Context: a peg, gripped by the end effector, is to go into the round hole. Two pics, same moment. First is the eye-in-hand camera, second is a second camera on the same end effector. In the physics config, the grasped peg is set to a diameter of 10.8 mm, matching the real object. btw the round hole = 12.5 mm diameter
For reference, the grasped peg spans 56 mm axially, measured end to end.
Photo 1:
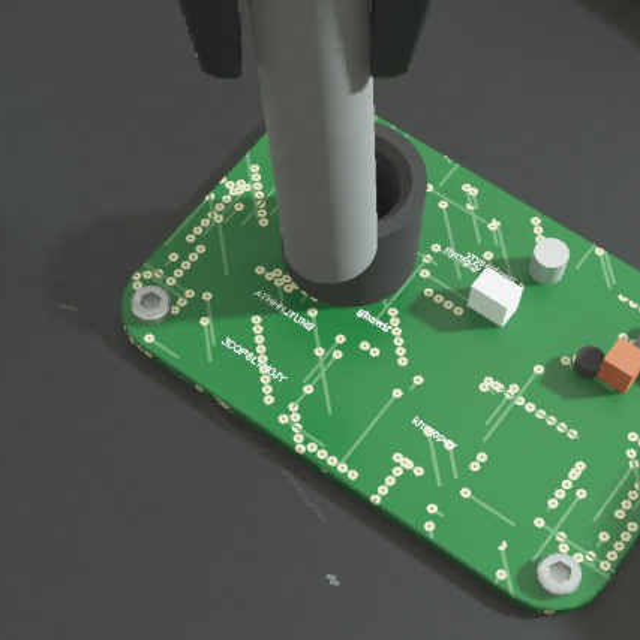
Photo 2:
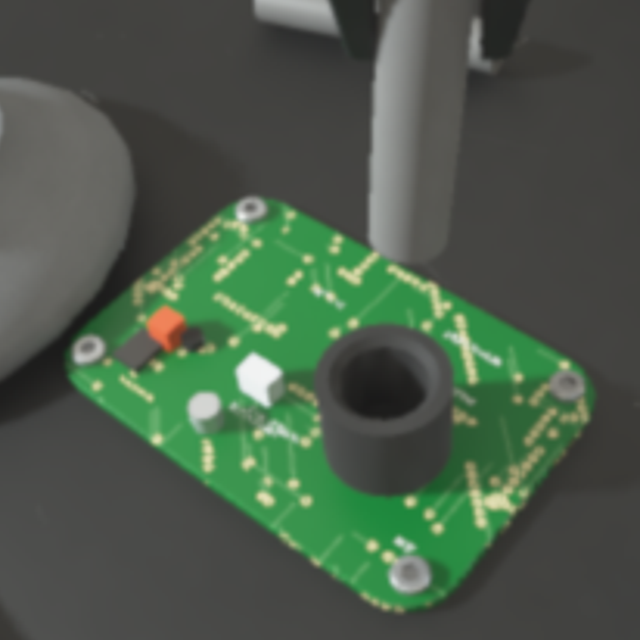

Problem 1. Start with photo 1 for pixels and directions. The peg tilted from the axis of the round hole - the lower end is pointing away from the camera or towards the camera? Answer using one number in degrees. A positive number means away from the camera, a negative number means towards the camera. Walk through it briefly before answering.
If it were straight, the peg would be seen about 34° from end-on
It's seen about 35° from end-on
Its tail end leans 35 - 34 = 1° away from the camera, so its lower end points towards the camera
Answer: -1
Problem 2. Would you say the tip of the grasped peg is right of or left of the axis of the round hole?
left
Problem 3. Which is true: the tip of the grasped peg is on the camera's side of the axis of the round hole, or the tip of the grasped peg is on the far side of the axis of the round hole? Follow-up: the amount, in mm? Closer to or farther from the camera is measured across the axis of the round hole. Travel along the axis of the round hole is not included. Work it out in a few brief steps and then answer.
Photo 1: lower end at [330, 243], round hole at [353, 178]
Photo 2: lower end at [408, 235], round hole at [383, 377]
Let g be the gap along the axis, d the offset away from photo 1's camera, and s the offset to the right in photo 1
s ≈ -2.4 mm
In photo 1 it looks -7.3 mm out along the axis: 0.61 g + 0.8 d + 0.01 s = -7.3
In photo 2 it looks 19.3 mm out along the axis: 0.61 g - 0.79 d + 0.1 s = 19.3
Solving: g = 10.2 mm, d = -16.9 mm
Answer: 16.9 mm to the camera's side
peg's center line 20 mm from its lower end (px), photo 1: [320, 127]
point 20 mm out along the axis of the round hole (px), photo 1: [359, 67]
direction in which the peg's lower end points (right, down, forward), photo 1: [0.07, 0.37, 0.93]
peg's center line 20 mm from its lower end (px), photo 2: [417, 121]
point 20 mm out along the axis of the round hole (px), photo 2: [378, 274]
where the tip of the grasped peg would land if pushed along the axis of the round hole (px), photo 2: [409, 285]
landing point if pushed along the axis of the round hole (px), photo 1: [329, 291]
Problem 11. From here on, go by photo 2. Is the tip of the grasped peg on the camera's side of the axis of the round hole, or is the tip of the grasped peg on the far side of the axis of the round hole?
far side
